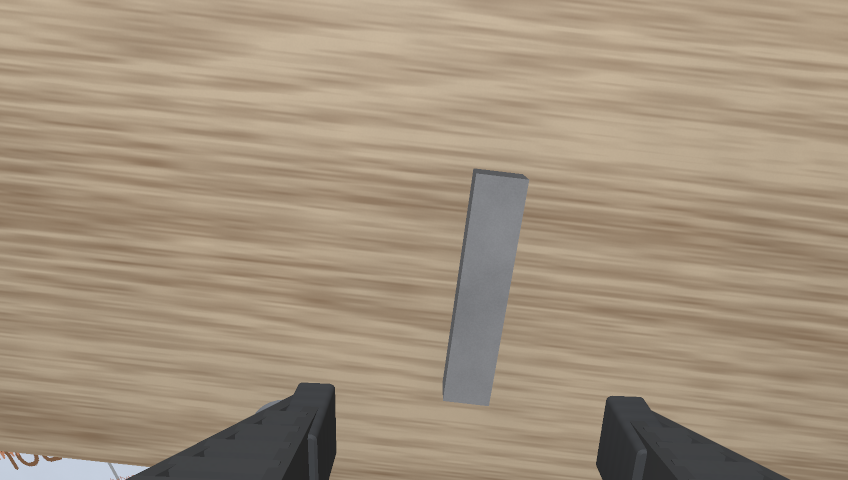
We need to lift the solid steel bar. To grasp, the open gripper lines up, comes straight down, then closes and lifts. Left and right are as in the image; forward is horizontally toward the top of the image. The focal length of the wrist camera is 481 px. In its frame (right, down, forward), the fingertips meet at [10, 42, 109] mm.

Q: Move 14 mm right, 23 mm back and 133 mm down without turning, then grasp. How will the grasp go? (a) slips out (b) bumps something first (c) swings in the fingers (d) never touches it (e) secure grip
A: e
